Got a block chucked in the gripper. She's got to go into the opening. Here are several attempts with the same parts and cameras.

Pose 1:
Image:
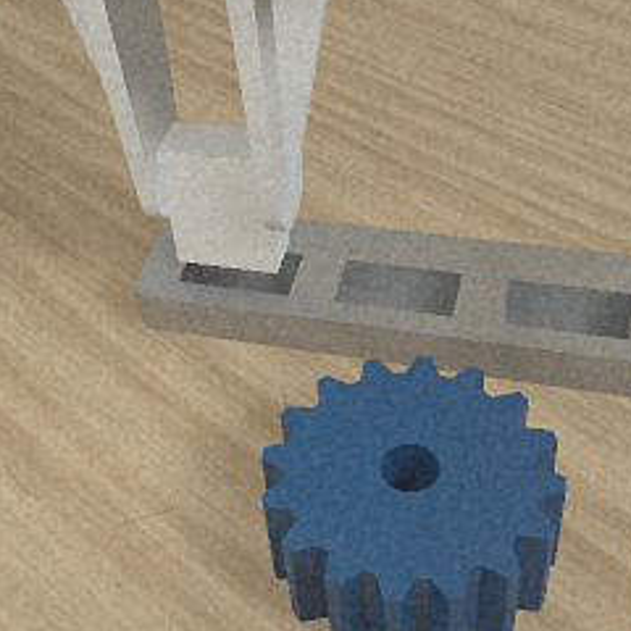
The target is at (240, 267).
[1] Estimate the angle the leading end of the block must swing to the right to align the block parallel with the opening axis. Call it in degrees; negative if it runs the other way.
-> 0

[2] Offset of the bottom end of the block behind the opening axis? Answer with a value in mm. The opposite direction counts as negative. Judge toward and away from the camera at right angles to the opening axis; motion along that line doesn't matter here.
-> 0
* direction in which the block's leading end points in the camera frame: [0.11, 0.70, 0.71]

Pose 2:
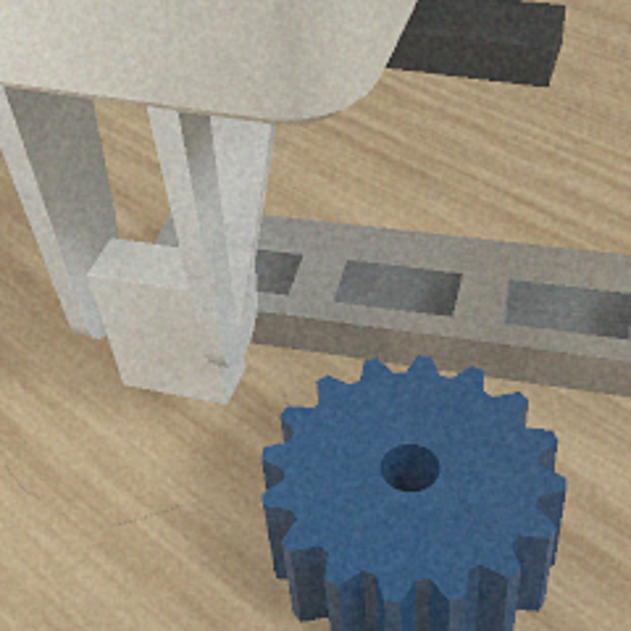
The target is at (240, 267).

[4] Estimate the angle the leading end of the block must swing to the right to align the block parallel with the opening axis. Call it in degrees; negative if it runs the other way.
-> -2

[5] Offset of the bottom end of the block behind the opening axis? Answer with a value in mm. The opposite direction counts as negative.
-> -29
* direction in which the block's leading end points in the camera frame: [0.15, 0.71, 0.69]

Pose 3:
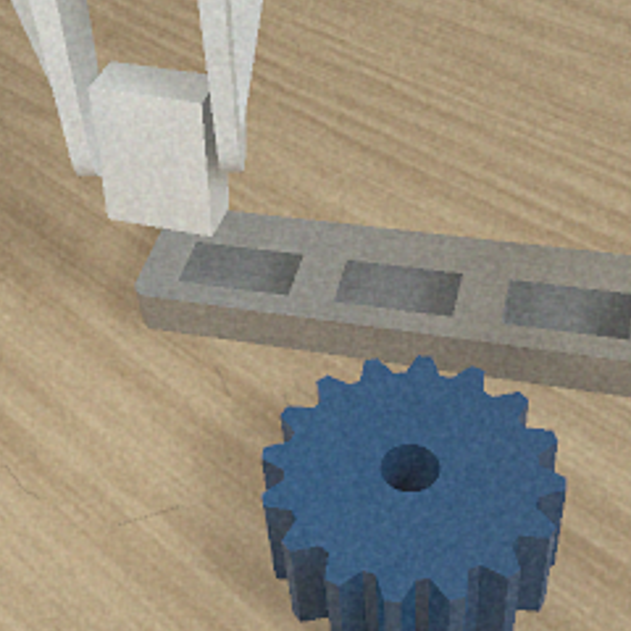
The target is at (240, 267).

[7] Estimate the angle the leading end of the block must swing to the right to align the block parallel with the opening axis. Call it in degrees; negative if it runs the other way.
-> 4

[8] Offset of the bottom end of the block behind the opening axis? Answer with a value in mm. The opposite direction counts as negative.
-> -6
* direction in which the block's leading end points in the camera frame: [0.04, 0.75, 0.66]

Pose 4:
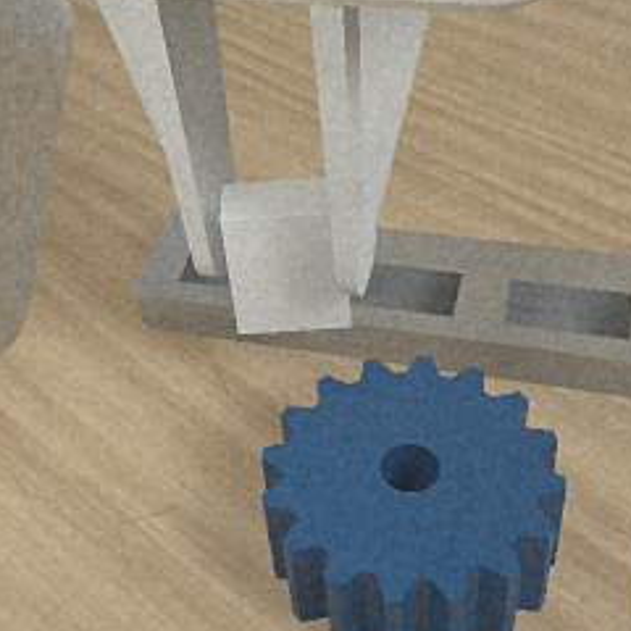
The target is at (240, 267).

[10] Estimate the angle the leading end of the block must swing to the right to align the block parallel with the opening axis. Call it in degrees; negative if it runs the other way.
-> 0

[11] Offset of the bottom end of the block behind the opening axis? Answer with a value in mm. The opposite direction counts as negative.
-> -22
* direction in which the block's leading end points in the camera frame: [0.11, 0.70, 0.70]

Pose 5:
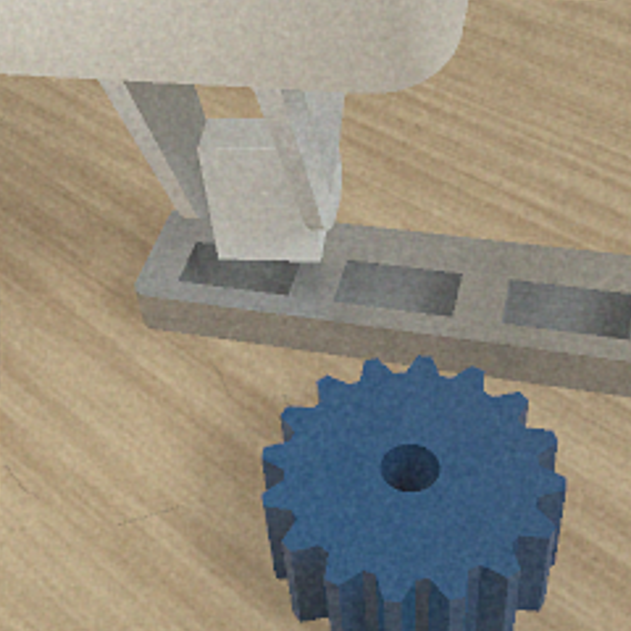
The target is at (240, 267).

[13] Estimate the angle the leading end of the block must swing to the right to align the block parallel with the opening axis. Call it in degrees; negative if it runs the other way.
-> -1

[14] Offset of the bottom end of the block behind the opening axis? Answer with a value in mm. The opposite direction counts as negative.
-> 0
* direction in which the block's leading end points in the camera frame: [0.13, 0.70, 0.70]

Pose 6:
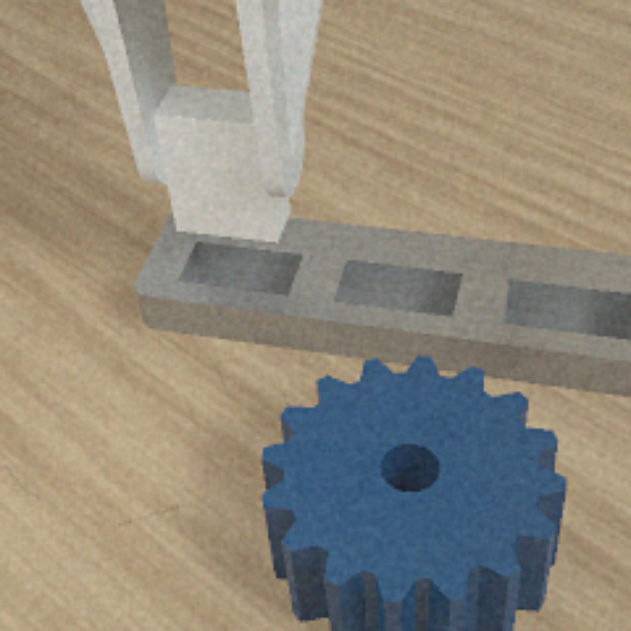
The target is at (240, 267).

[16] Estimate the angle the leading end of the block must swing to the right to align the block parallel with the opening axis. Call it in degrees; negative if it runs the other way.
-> 0

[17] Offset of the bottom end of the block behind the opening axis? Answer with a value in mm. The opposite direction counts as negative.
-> 0
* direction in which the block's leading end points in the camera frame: [0.11, 0.70, 0.70]

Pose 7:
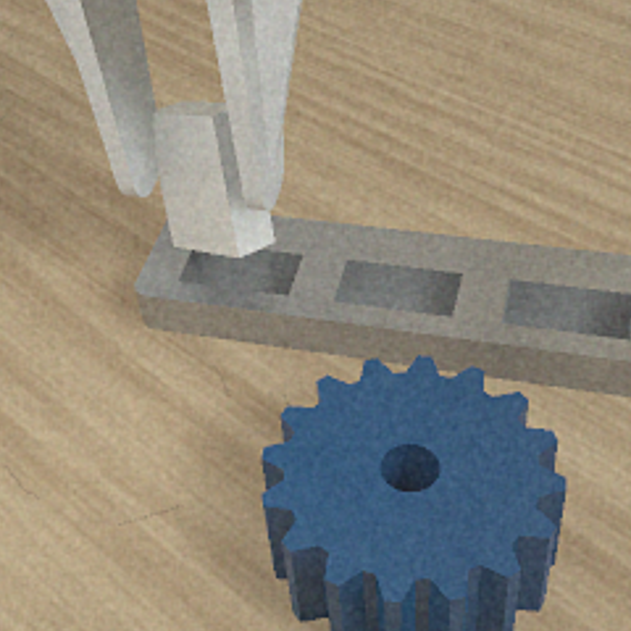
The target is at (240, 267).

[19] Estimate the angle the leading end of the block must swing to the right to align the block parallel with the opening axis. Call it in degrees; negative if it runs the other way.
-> -2

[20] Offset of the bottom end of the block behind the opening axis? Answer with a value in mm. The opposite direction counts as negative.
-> -1
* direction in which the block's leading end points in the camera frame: [0.18, 0.92, 0.34]

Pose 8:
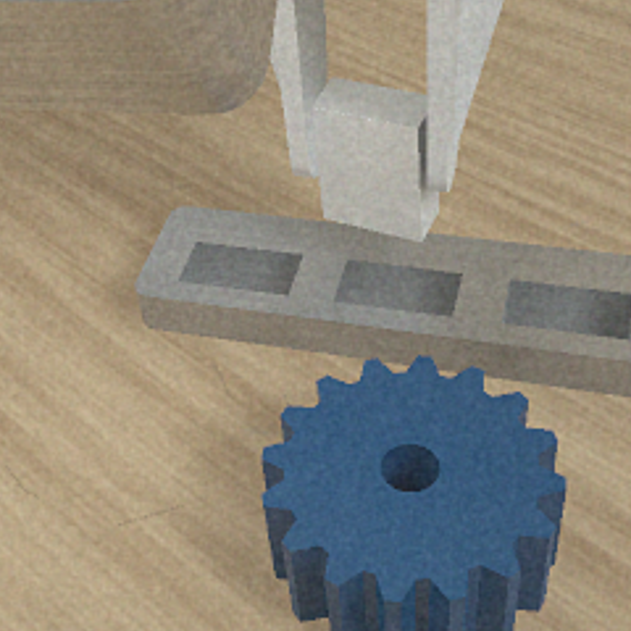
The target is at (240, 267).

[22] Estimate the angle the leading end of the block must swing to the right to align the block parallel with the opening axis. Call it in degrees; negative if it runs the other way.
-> -2

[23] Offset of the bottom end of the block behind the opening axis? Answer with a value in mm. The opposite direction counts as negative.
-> 1
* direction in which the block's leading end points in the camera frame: [0.14, 0.67, 0.73]
